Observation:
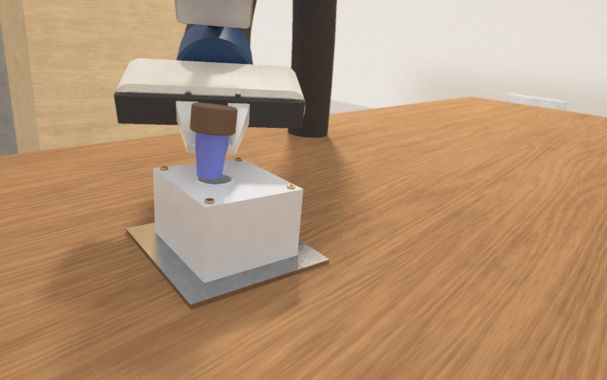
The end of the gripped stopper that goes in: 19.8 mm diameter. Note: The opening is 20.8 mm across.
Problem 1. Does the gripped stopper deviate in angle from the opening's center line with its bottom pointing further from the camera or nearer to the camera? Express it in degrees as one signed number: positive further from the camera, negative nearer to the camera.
-4

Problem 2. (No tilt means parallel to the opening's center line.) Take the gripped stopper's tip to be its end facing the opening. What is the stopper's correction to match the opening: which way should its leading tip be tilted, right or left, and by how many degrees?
Right, 4 degrees

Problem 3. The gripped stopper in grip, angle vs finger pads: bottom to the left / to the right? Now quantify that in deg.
Left, 5°

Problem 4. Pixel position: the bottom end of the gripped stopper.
(209, 175)

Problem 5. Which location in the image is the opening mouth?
(214, 178)

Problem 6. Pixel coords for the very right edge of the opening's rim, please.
(231, 179)

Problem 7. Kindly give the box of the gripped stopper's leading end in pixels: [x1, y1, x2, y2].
[196, 172, 221, 179]

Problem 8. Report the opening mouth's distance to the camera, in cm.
28.4 cm

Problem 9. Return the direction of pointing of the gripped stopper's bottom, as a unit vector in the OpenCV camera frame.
[-0.13, 0.96, 0.23]

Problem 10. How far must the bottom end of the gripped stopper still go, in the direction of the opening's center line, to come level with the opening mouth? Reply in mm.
2.1 mm

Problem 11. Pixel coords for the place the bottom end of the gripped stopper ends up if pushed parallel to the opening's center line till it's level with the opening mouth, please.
(209, 179)

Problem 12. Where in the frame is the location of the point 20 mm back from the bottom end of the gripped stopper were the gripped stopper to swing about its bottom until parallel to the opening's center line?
(209, 145)
